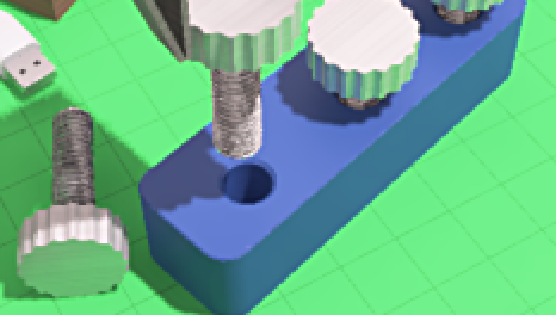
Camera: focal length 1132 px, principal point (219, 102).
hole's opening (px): (247, 181)
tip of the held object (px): (237, 141)
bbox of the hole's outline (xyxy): [222, 160, 272, 201]
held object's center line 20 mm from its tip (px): (236, 85)
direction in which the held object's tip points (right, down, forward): [0.03, 0.67, 0.74]
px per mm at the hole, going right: 3.9
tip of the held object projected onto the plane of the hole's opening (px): (240, 185)
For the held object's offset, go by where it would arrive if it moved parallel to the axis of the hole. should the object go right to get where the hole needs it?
yes
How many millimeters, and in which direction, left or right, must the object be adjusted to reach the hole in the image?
1.9 mm, right
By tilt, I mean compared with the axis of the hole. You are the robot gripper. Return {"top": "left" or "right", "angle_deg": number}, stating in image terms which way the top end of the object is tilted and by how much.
{"top": "right", "angle_deg": 2}
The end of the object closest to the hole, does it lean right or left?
It leans left.
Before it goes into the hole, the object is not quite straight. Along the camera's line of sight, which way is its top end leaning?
Away from the camera
